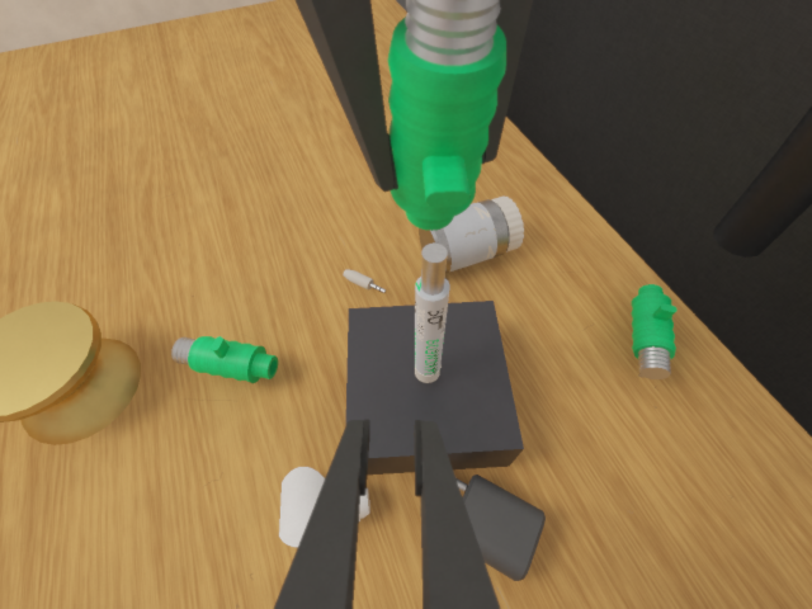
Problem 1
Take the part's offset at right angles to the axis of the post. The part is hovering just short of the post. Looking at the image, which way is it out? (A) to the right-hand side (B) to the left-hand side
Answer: B
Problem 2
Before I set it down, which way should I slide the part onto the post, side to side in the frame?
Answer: Right
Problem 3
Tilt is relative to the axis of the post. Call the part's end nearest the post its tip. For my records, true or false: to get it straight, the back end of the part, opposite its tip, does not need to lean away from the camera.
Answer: False
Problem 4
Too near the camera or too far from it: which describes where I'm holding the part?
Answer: Too near the camera.
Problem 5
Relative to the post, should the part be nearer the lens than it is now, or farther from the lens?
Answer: Farther
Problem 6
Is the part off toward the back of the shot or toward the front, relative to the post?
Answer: Toward the front
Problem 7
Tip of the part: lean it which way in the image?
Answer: Right
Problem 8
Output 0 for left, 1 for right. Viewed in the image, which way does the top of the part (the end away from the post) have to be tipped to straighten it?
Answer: 0
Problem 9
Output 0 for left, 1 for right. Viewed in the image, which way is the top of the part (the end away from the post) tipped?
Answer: 1
